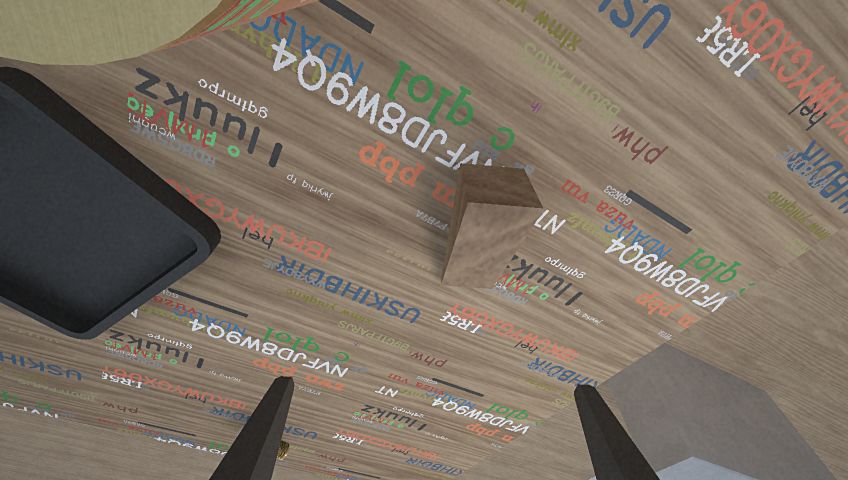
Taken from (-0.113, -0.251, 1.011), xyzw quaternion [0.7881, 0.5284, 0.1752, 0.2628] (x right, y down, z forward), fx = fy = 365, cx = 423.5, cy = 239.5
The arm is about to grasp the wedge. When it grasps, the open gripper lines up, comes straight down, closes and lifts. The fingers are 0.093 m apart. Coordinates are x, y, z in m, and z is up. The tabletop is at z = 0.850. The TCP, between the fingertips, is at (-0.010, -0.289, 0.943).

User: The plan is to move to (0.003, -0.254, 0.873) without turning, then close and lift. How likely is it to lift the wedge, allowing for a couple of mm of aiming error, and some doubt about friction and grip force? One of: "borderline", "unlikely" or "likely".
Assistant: borderline
